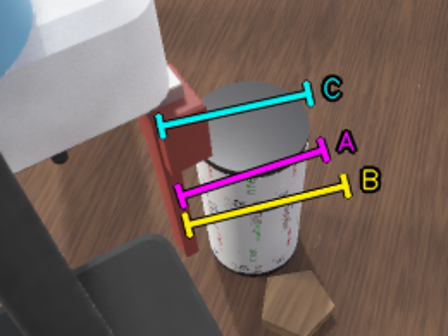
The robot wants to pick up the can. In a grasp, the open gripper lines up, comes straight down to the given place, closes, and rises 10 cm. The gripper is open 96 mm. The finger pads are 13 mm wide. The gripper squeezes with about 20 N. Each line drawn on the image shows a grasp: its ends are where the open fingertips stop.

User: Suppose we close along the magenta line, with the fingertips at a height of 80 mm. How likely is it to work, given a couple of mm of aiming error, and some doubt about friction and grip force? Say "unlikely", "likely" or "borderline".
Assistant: likely
